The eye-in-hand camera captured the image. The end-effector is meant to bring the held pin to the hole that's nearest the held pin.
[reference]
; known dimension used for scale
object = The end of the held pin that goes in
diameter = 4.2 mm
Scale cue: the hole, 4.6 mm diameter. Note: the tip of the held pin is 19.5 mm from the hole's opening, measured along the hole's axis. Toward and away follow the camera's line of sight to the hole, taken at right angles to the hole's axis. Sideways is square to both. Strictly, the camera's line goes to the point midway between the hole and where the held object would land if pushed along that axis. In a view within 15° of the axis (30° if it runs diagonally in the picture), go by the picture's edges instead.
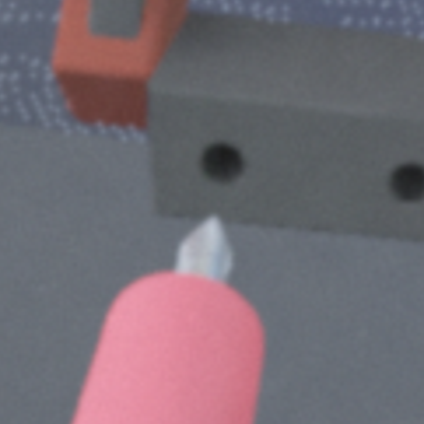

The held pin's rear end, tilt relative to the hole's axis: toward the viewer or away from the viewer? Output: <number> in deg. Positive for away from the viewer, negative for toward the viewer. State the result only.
1
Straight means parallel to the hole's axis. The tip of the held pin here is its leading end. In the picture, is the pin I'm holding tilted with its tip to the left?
Yes
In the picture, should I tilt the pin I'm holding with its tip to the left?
No
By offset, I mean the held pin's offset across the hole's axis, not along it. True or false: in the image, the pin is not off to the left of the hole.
True
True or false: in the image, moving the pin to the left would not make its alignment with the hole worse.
True
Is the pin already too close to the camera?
Yes
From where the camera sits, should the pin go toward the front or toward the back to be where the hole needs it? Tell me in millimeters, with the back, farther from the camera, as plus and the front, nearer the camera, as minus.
+4 mm
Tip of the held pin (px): (214, 219)
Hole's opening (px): (223, 165)
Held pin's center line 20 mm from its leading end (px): (186, 337)
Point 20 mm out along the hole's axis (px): (188, 250)
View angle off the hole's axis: 25°
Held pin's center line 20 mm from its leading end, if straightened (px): (172, 327)
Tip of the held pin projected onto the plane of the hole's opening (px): (245, 138)
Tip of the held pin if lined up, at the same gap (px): (189, 248)
